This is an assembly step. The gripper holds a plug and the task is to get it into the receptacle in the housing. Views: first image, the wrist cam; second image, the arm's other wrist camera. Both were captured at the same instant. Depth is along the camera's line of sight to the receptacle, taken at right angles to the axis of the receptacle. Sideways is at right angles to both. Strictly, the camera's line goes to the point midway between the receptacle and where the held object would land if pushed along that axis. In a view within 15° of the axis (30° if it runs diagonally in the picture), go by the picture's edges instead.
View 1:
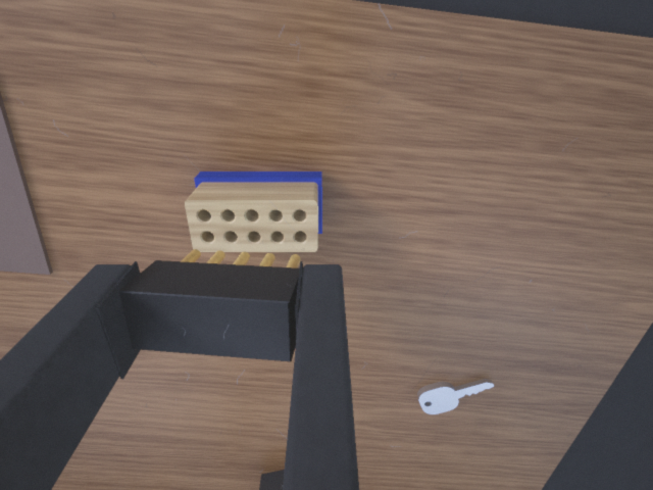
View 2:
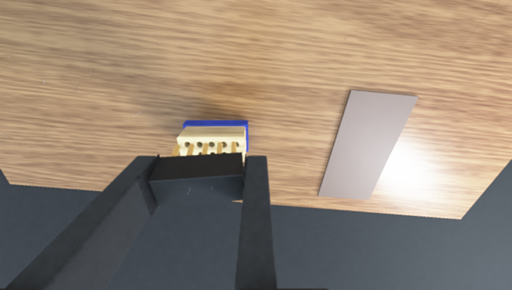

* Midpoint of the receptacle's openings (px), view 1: [253, 227]
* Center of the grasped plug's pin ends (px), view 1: [246, 267]
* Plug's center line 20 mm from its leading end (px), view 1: [223, 300]
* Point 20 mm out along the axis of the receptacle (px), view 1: [241, 257]
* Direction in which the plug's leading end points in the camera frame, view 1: [0.11, -0.38, 0.92]
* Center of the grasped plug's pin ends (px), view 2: [206, 150]
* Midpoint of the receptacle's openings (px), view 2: [211, 150]
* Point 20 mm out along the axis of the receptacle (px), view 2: [205, 167]
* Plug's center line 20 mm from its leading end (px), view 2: [203, 173]
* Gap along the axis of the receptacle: 13.8 mm
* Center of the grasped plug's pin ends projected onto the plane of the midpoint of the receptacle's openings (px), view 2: [211, 140]
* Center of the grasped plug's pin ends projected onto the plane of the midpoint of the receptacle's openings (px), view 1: [253, 246]
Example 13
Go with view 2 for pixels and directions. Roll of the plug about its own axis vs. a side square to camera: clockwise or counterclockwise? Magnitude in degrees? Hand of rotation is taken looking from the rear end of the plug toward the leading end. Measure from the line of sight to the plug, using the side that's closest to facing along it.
15° counterclockwise
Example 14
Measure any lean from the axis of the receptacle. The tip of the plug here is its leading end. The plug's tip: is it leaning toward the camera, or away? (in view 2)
toward
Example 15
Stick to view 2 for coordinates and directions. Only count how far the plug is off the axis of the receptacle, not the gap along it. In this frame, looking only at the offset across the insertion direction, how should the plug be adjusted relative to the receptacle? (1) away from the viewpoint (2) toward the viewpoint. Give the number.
1
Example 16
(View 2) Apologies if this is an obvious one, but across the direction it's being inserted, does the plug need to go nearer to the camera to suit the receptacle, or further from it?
further
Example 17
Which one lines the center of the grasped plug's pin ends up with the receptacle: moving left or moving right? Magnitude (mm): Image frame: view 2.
2.7 mm right
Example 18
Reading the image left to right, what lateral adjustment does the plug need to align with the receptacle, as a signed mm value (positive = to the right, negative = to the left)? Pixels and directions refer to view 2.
+2.7 mm
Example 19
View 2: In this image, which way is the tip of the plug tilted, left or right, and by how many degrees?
Left, 8 degrees
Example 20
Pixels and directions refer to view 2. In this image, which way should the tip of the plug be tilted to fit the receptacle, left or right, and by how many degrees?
Right, 8 degrees
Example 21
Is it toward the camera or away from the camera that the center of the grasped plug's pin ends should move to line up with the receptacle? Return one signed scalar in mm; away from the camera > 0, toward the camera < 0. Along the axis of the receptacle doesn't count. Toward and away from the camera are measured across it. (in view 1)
-7.3
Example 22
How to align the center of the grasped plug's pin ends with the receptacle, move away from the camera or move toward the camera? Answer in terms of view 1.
Toward
